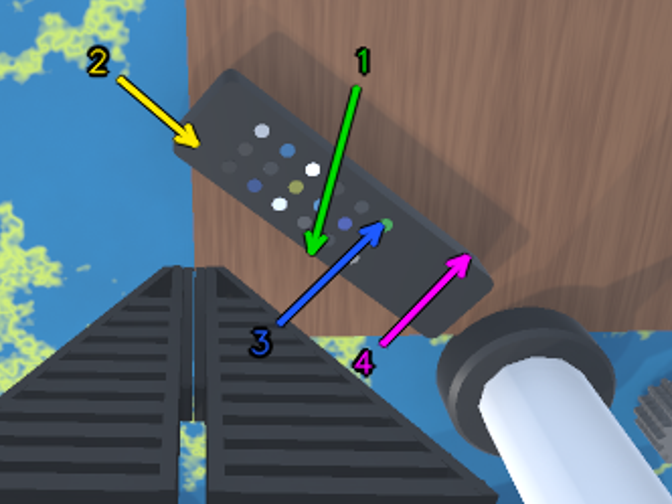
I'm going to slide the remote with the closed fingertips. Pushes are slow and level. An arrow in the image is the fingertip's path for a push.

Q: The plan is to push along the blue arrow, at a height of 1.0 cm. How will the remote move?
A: It slides, and turns counterclockwise by about 25° (seen from above).
